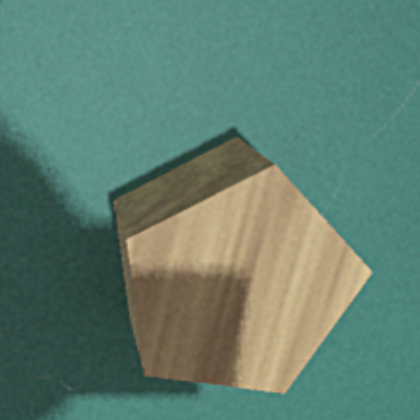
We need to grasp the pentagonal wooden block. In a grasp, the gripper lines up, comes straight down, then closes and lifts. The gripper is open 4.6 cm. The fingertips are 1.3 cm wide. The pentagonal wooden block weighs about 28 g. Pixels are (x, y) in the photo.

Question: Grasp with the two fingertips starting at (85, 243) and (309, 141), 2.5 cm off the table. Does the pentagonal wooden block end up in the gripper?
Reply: Yes.
